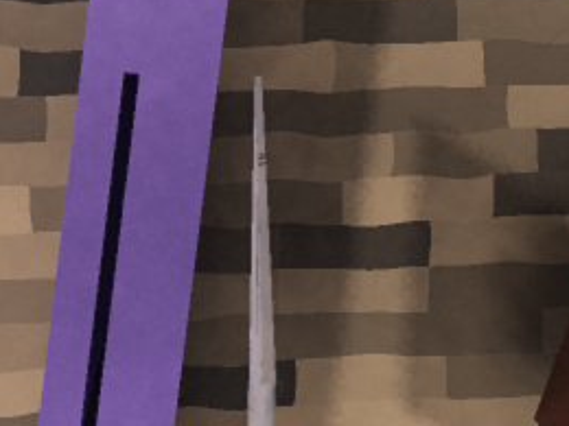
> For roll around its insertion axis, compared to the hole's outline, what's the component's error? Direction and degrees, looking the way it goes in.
Counterclockwise 6°

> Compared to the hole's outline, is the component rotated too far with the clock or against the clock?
against

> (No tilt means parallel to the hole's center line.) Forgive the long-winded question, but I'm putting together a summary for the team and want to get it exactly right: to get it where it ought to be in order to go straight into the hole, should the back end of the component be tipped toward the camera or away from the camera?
Toward

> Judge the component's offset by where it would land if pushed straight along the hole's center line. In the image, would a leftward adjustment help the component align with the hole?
Yes

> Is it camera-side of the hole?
Yes.

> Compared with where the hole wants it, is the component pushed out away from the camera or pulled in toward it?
Pulled in

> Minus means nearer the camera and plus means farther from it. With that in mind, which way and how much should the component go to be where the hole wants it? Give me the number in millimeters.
+3.2 mm
